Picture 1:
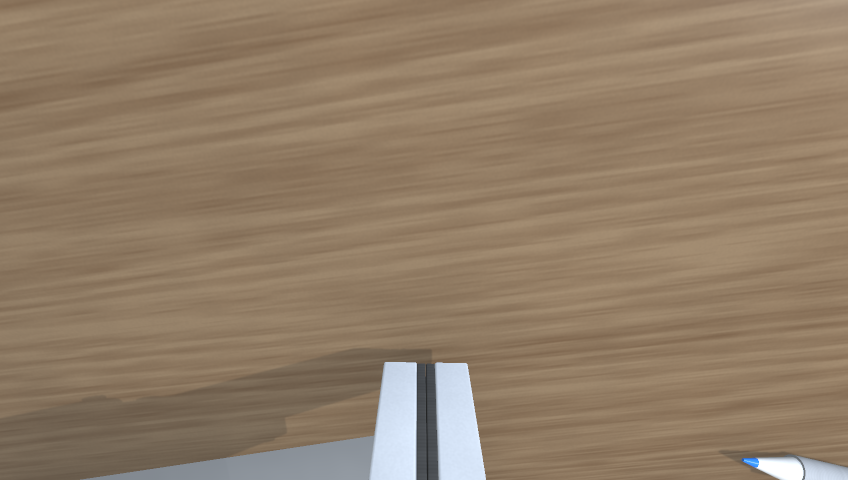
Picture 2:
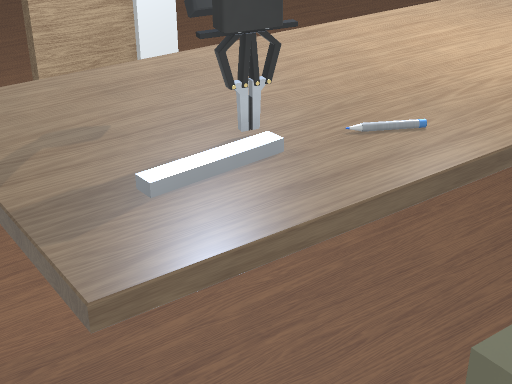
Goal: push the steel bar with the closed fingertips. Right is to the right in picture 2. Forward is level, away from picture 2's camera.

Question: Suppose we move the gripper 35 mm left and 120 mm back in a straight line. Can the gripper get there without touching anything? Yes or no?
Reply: No
